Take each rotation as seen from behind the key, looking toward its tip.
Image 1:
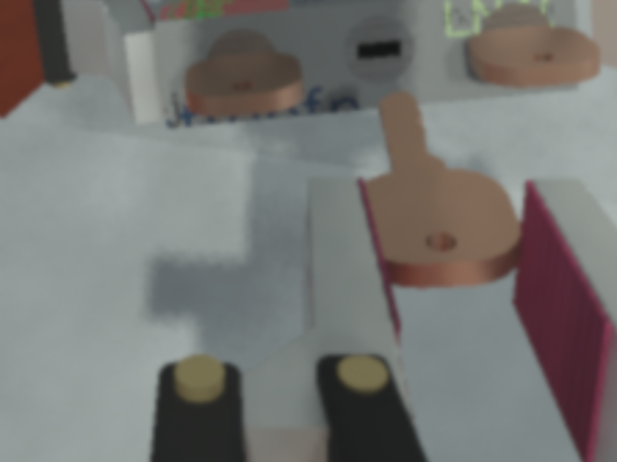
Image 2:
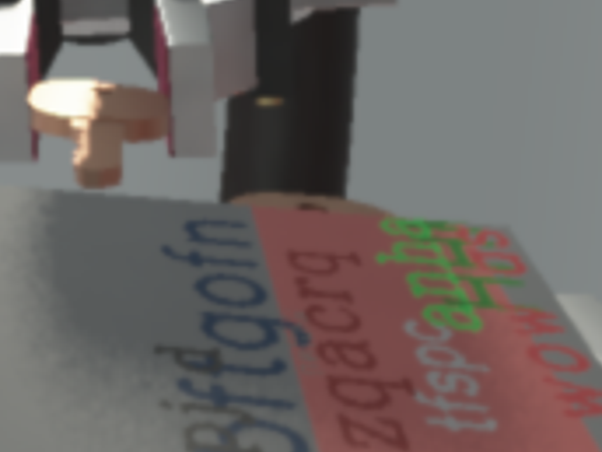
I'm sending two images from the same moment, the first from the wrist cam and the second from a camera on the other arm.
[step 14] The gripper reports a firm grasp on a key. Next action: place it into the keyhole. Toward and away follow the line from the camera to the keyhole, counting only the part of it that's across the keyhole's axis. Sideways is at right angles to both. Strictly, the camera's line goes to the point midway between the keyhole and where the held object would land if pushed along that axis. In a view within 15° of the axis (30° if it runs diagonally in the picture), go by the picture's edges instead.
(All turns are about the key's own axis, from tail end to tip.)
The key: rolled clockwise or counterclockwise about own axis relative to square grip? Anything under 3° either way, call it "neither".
counterclockwise
